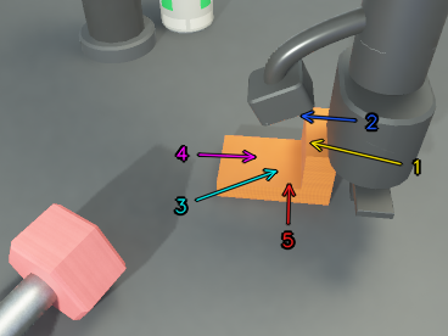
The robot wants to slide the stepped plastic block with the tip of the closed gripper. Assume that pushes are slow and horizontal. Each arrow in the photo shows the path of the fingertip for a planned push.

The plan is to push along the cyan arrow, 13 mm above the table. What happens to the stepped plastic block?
It slides, and turns clockwise by about 25° (seen from above).
